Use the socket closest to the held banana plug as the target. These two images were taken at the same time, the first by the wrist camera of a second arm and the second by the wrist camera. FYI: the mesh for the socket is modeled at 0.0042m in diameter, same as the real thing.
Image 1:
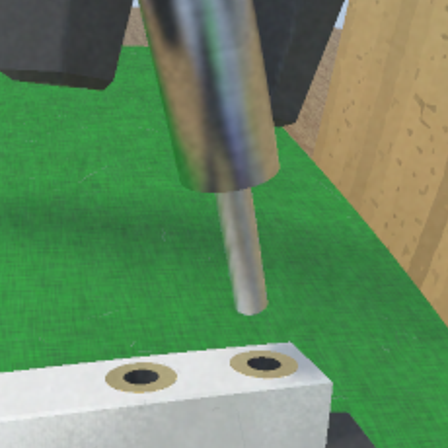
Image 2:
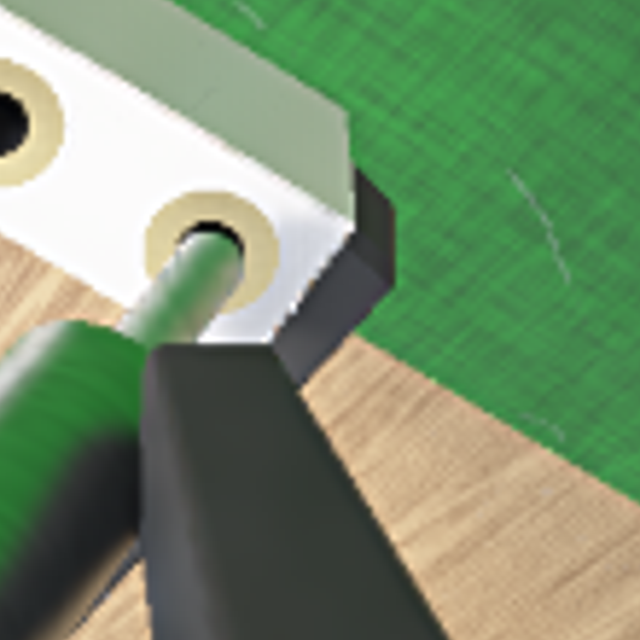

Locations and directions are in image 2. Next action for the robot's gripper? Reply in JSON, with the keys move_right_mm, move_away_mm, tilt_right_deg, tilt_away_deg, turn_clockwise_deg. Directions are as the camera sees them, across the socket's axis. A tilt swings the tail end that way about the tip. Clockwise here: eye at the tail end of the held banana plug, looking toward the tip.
{"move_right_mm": -0.3, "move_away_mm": 2.5, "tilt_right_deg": 18, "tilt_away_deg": -4, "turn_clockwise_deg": 0}
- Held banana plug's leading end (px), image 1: (251, 308)
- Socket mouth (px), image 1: (263, 363)
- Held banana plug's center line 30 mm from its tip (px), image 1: (209, 64)
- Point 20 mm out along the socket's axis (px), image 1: (270, 200)
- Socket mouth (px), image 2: (210, 252)
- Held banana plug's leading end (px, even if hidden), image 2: (215, 259)
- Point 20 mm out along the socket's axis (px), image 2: (197, 414)
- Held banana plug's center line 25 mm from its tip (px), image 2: (34, 489)
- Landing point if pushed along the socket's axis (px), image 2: (218, 214)
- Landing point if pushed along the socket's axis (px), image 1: (250, 357)
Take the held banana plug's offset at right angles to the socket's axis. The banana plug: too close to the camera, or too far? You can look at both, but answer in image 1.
Too far
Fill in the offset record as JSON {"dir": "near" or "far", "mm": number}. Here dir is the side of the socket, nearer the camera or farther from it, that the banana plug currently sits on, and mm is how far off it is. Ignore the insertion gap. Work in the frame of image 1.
{"dir": "far", "mm": 2}
